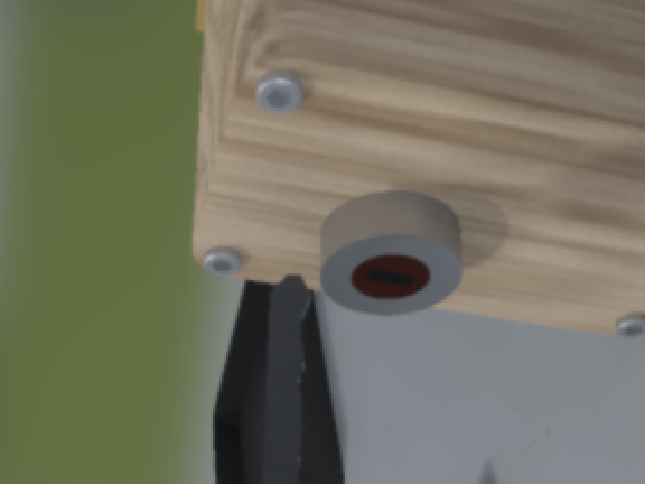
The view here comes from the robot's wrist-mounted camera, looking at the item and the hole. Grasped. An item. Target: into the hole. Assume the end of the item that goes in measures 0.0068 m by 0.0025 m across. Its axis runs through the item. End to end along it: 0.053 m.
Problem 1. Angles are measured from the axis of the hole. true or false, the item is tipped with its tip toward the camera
true
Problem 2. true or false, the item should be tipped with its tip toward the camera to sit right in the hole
false
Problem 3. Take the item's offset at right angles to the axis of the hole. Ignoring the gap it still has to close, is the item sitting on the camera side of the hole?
Yes
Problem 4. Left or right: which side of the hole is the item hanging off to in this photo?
left
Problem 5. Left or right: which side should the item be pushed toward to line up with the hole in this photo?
right
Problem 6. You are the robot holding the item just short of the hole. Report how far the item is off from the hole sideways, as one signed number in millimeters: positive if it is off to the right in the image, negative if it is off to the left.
-14.9 mm
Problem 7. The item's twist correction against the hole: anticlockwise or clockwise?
The twist correction is clockwise.
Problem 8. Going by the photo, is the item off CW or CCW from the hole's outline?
It's off 14° CCW.
